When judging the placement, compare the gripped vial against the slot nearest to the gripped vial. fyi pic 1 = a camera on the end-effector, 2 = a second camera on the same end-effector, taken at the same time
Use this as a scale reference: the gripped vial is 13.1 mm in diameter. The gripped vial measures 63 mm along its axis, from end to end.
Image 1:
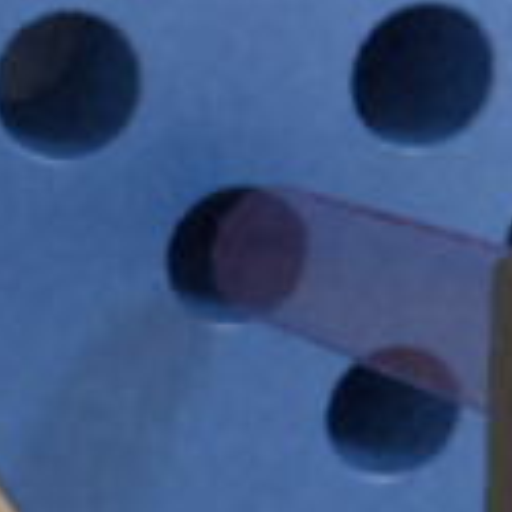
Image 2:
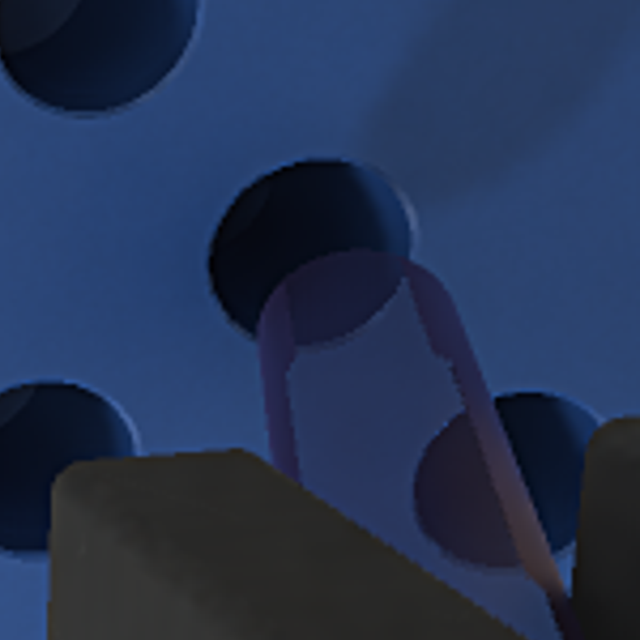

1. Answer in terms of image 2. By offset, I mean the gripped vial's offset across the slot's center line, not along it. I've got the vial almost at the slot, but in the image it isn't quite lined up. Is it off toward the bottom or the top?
bottom

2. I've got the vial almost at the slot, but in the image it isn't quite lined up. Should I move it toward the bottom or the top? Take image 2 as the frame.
top

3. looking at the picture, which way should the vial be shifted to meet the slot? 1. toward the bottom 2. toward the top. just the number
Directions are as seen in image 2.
2

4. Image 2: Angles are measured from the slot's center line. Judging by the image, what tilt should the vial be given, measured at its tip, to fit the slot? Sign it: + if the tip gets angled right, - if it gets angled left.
-17°

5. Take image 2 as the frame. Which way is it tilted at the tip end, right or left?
right

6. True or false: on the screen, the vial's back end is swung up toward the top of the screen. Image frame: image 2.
False
